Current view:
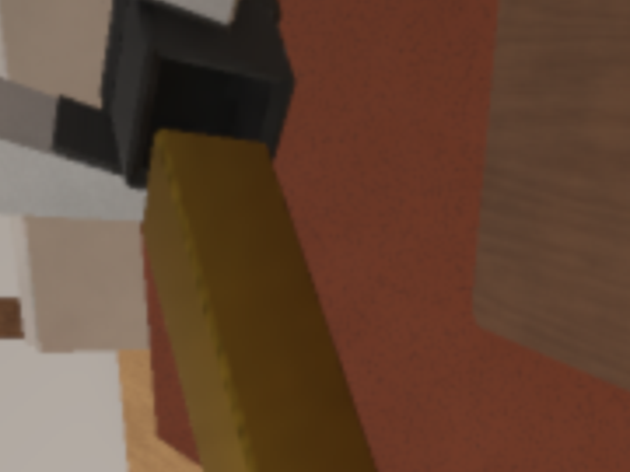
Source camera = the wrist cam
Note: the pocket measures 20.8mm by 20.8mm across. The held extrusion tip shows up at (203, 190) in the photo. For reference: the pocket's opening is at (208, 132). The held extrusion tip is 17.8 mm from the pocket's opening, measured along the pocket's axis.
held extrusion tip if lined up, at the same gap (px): (223, 192)
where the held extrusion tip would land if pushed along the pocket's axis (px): (189, 129)
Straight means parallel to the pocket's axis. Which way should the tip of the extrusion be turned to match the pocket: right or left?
Right
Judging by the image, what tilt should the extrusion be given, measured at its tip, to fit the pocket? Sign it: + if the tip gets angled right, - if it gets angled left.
2°
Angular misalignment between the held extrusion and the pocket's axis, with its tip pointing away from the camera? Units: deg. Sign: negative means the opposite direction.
-1
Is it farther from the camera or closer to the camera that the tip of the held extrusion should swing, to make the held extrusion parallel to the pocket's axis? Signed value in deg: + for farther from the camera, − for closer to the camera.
1
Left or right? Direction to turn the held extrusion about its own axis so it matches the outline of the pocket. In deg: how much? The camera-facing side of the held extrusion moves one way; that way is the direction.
right, 2°
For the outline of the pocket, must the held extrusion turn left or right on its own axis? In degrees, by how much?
right, 2°
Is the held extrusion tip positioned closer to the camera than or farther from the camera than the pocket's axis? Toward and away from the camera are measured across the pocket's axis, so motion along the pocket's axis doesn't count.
closer
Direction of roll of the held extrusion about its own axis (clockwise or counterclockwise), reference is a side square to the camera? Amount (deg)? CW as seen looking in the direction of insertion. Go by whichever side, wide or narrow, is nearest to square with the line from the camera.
clockwise, 25°
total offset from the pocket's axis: 3.6 mm
